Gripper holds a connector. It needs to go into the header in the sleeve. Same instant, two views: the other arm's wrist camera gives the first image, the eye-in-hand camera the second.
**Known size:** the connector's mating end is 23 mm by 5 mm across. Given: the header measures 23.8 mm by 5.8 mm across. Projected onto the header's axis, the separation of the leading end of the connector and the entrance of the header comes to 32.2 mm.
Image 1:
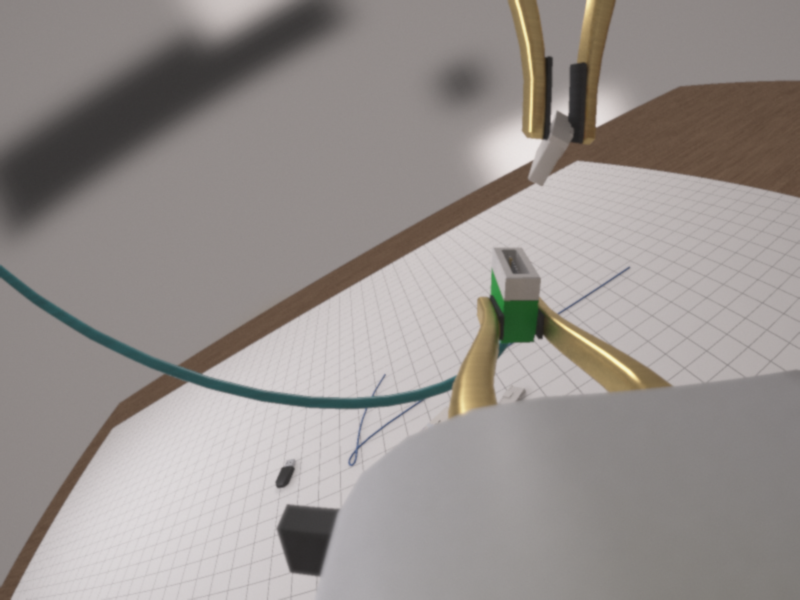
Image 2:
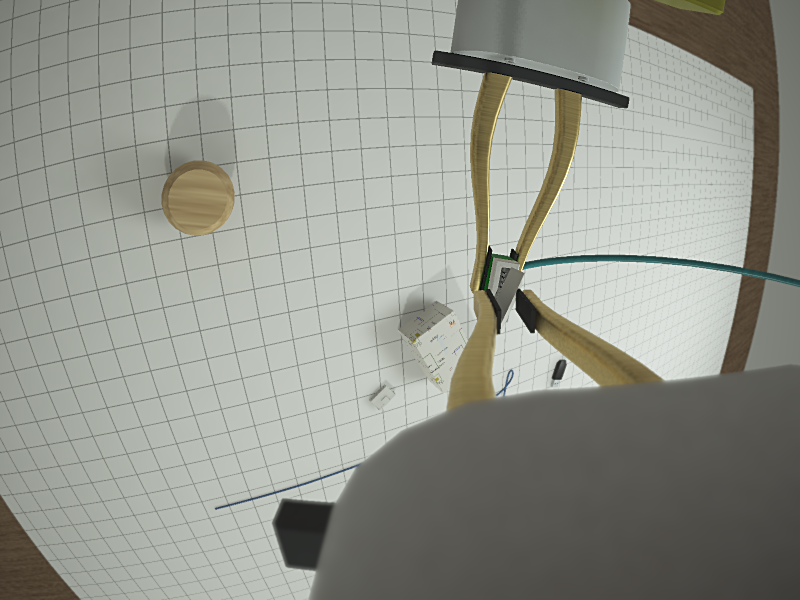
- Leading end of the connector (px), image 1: (538, 167)
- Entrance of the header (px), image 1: (514, 261)
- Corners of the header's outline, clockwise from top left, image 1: (501, 249), (516, 249), (530, 274), (512, 274)
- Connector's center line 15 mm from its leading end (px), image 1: (559, 130)
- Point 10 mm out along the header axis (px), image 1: (516, 233)
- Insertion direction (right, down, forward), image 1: [0.05, 0.91, 0.42]
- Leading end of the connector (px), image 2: (505, 308)
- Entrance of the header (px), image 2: (502, 292)
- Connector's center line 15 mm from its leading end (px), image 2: (504, 300)
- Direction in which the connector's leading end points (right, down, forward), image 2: [0.28, 0.22, 0.94]
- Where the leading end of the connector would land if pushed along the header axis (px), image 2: (489, 289)
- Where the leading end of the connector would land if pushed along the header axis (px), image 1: (534, 261)
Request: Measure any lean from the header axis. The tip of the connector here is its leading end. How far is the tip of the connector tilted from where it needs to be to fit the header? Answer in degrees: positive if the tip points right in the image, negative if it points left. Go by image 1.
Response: -24°
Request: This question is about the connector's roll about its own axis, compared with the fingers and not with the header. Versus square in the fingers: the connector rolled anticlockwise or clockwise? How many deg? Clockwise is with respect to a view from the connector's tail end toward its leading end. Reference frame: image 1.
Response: Clockwise, 28°
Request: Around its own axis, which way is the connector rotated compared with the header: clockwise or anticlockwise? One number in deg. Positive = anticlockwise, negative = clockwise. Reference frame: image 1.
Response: -16
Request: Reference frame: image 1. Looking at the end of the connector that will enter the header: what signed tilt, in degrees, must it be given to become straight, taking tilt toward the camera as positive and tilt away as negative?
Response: 20°
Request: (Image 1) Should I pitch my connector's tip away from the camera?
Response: No.
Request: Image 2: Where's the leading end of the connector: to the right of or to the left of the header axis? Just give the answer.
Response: Left
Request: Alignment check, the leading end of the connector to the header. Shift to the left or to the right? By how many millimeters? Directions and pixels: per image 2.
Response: Right, 6.6 mm
